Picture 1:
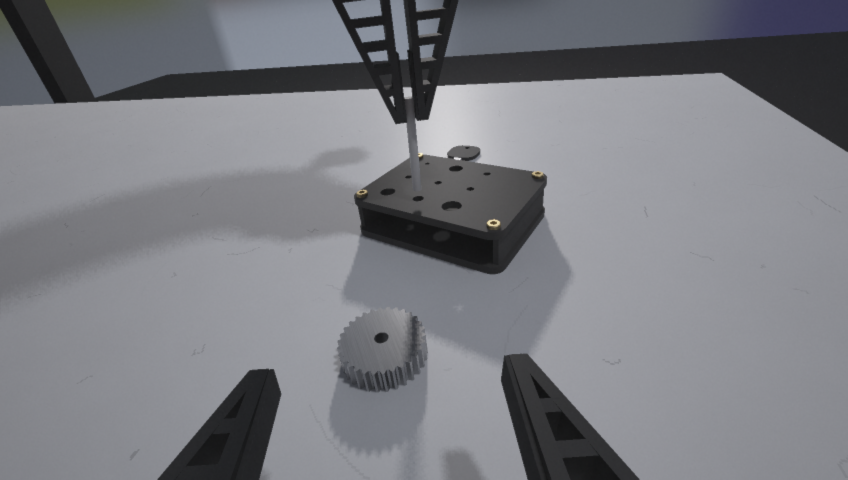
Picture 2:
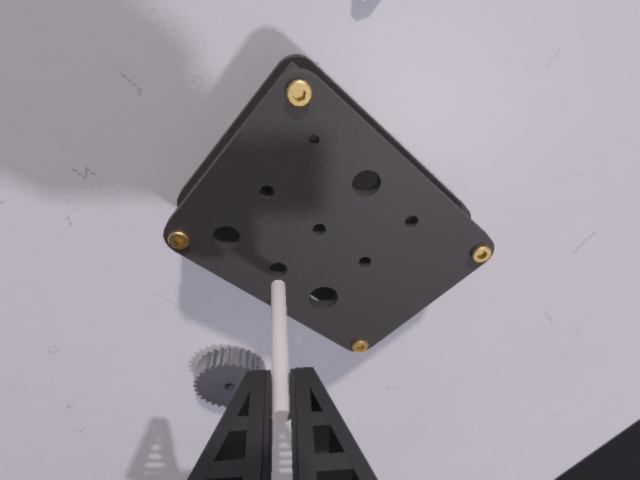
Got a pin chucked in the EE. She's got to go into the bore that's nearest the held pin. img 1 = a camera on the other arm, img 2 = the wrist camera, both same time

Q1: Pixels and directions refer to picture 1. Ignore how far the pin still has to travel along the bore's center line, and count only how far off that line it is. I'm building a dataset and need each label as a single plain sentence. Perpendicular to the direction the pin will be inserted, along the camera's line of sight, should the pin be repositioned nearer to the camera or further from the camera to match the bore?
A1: It should be repositioned further from the camera.
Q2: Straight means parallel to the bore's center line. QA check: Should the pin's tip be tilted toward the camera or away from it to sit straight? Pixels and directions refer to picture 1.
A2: The tip should be tilted 2° away from the camera.
